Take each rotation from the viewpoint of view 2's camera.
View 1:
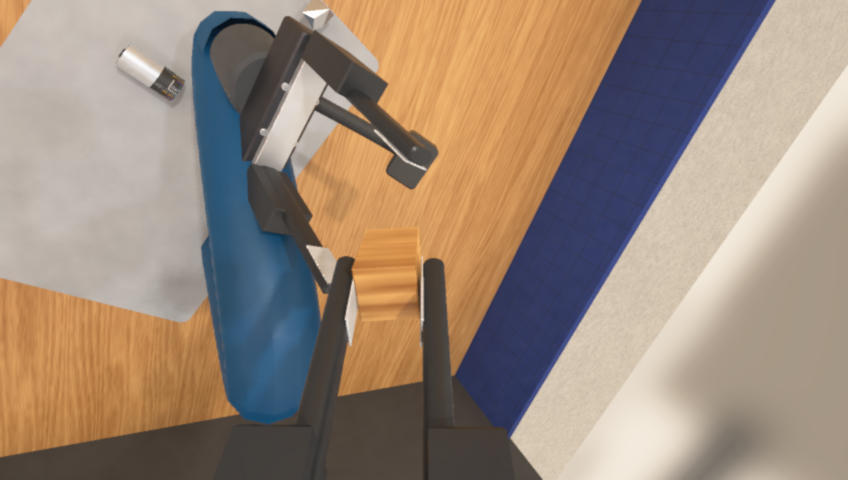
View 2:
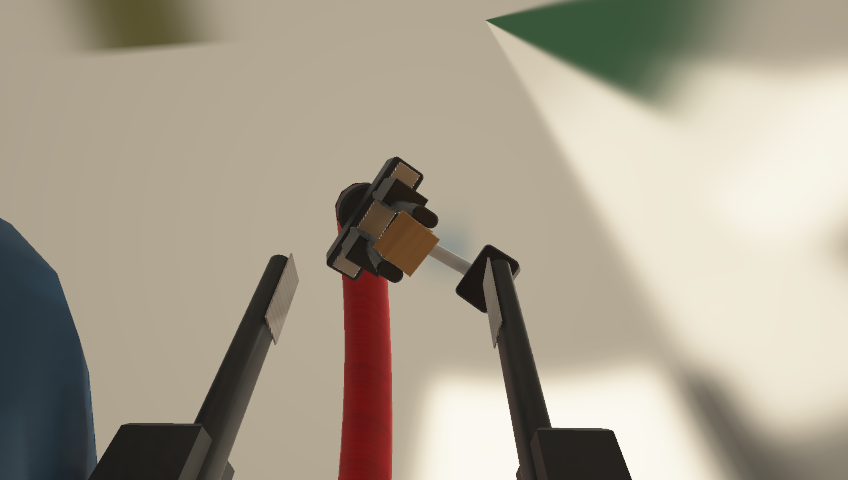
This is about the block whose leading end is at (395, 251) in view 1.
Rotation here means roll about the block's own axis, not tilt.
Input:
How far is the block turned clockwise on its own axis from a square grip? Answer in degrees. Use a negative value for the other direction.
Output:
+6
